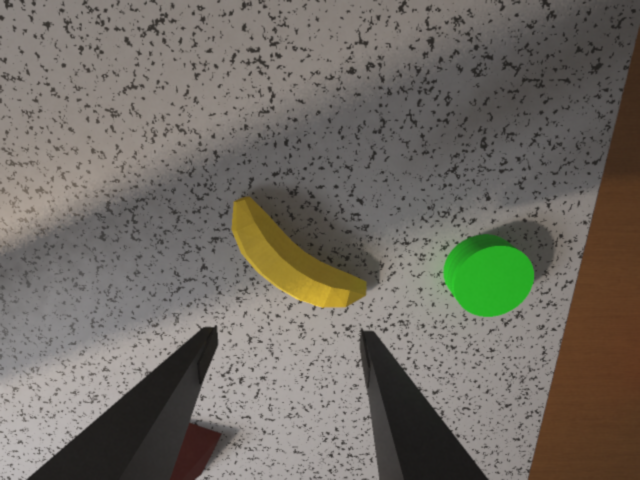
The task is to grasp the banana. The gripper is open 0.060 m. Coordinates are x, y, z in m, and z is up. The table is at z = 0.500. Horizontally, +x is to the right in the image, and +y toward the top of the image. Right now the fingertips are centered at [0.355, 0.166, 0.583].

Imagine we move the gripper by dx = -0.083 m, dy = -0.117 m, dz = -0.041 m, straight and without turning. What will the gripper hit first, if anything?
Nothing
